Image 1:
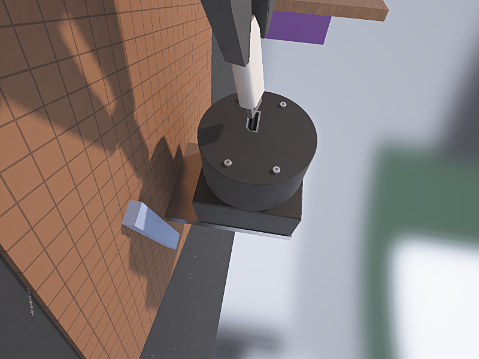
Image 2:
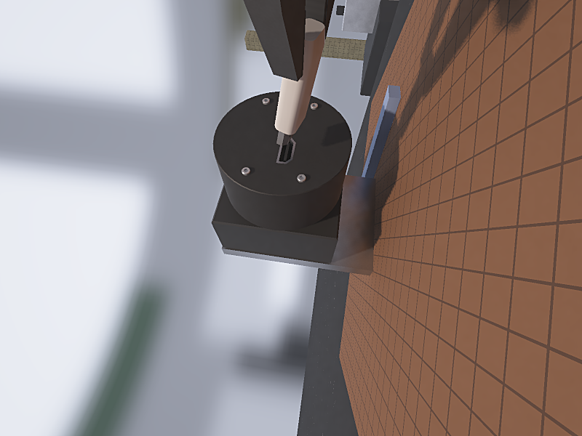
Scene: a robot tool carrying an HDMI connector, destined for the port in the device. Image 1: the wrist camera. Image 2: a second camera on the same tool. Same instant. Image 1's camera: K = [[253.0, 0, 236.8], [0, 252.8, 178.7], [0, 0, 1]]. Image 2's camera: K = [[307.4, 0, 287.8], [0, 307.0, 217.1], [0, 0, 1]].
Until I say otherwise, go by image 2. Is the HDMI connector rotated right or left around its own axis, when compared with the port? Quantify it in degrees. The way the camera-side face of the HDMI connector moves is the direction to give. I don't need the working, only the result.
left, 15°
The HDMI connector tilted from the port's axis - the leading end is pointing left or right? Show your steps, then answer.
Leading end at (287, 136)
30 mm back along its center line: (299, 79)
If it were straight, that would be at (286, 79)
The difference has a component of 13.1 px right
At about 2.64 px/mm, that's 13.1 / 2.64 = 5.0 mm
Its back end leans asin(5.0 / 30) = 10° that way, so its leading end points left
Final answer: left
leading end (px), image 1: (253, 109)
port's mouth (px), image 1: (253, 121)
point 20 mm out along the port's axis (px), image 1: (255, 95)
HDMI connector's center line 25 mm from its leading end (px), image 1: (248, 72)
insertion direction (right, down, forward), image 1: [-0.01, 0.48, 0.87]
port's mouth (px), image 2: (286, 150)
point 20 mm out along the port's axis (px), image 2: (286, 119)
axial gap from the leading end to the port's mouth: 9.6 mm
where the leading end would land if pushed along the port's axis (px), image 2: (287, 150)
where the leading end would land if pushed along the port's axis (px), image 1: (252, 121)
